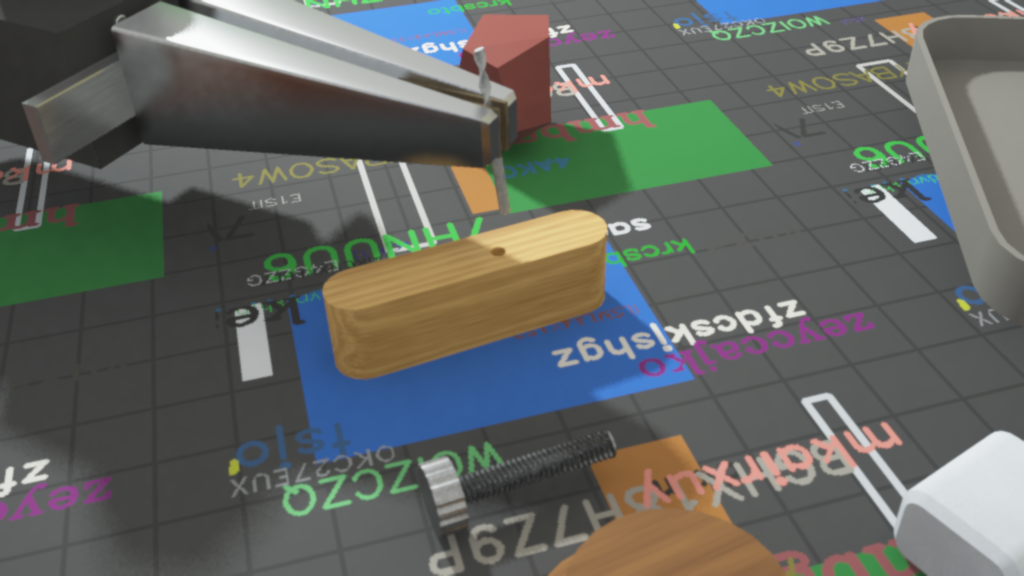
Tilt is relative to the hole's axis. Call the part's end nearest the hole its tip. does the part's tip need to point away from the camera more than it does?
yes
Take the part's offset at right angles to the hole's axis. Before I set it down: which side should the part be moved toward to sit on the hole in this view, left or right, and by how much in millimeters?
Left, 2.6 millimeters
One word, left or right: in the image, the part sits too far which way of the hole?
right
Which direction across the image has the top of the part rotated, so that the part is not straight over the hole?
Left
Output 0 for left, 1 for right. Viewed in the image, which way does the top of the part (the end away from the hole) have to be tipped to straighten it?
1
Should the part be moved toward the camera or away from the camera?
toward the camera
